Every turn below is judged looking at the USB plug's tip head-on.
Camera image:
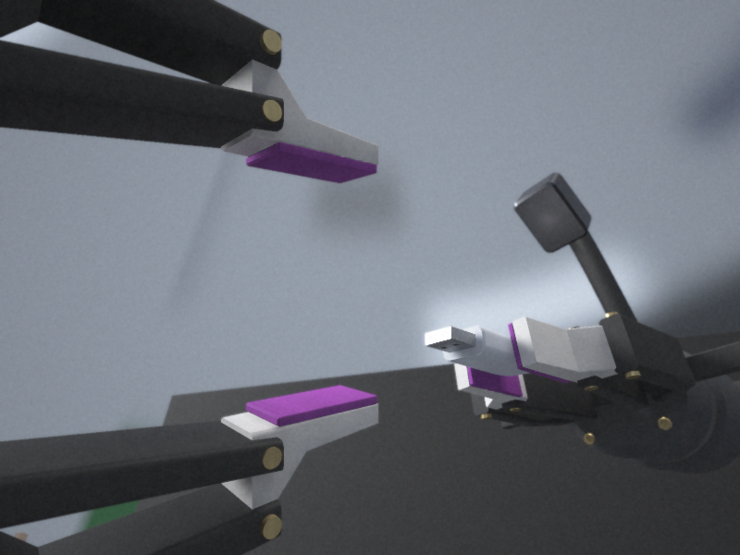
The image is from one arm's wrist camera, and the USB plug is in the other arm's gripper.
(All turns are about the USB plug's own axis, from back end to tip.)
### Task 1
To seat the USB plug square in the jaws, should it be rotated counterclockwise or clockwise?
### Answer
Counterclockwise
